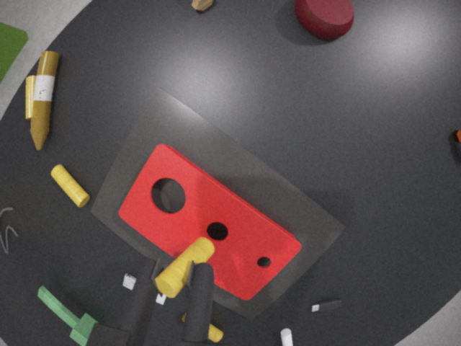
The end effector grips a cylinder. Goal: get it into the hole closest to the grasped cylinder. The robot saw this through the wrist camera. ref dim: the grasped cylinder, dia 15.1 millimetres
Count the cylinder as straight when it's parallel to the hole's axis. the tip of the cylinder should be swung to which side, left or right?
left
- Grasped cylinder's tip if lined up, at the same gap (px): (215, 239)
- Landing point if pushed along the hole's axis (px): (207, 238)
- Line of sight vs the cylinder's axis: 49°
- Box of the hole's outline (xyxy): [206, 221, 228, 241]
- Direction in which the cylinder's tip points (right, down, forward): [0.43, -0.30, 0.85]
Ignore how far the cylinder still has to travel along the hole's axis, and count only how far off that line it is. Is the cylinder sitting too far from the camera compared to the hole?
Yes
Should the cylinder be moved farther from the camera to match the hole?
No
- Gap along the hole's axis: 12.4 mm
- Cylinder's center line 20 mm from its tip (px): (189, 263)
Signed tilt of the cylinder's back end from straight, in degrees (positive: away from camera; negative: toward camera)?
+15°
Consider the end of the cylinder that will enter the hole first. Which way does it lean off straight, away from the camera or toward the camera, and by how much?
Toward the camera, 15°
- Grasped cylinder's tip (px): (205, 246)
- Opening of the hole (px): (217, 232)
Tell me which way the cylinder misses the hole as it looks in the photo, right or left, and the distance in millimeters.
Left, 5.5 millimeters
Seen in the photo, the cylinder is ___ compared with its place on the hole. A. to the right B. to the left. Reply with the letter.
B
